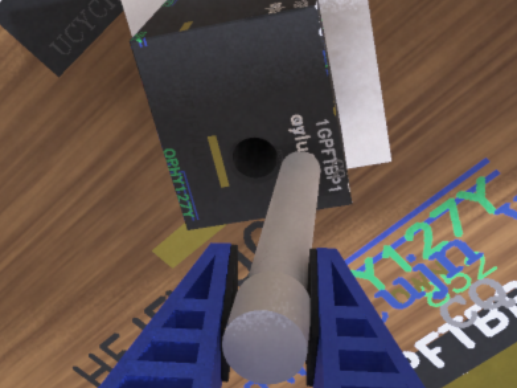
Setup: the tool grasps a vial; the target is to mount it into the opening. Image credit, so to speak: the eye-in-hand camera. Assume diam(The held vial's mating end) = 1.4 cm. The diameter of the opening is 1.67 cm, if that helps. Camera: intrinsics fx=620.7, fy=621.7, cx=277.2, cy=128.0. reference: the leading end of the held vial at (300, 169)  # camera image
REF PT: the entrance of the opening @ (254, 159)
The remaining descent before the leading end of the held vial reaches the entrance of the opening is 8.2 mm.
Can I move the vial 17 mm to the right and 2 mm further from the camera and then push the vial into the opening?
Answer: No. That move goes the wrong way. Tilt the vial's tail end 5° to the right and 7° further from the camera, pivoting on its tip. Shift the vial 17 mm to the left and 2 mm further from the camera. Then slide it straight in.
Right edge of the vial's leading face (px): (318, 171)
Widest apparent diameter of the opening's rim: 45 px
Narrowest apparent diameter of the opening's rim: 40 px
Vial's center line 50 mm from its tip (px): (288, 230)
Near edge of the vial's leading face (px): (302, 152)
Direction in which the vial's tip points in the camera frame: [0.10, -0.28, 0.96]
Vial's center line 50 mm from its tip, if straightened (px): (300, 252)
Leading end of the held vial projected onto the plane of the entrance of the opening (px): (300, 158)
